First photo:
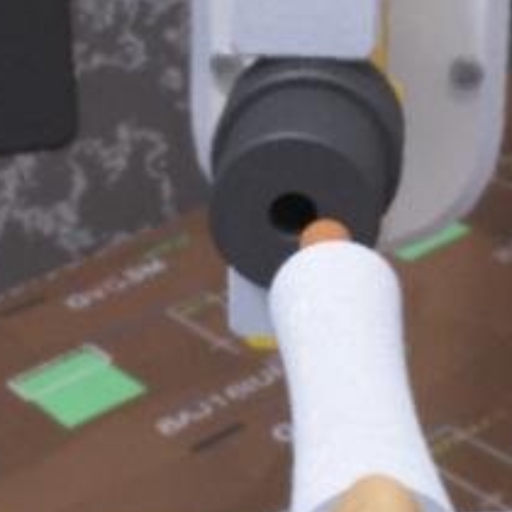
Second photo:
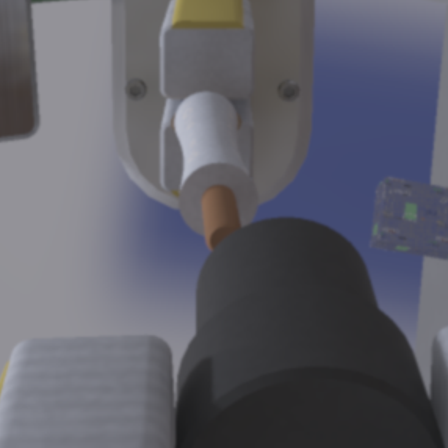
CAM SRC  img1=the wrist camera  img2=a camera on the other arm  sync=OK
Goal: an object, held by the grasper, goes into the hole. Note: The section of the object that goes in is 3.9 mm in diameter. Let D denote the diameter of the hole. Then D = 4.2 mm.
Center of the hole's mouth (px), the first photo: (293, 216)
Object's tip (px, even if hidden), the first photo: (325, 240)
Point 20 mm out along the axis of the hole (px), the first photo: (270, 314)
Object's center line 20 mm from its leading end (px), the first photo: (342, 351)
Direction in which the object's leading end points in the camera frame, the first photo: [-0.01, -0.30, 0.95]
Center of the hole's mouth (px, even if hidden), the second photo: (282, 292)
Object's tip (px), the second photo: (224, 240)
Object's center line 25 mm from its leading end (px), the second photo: (213, 166)
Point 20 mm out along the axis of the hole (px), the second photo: (267, 190)
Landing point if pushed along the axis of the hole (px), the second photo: (230, 331)
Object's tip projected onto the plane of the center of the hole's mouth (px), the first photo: (337, 167)

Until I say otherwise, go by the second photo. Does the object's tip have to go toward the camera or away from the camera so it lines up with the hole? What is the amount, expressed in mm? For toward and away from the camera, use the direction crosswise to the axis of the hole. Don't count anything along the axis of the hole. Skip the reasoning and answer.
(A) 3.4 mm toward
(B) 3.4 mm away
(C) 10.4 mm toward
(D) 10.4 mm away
A

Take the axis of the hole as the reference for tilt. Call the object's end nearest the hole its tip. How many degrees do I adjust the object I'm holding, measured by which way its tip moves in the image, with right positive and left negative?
-2°

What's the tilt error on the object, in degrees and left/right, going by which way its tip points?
2° right

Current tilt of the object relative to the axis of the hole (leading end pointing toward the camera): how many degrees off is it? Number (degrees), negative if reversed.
+7

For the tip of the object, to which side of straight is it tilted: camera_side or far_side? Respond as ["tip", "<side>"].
["tip", "camera_side"]

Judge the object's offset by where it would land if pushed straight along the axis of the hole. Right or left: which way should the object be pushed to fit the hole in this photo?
It should be pushed to the right.

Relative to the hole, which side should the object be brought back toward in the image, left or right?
Right
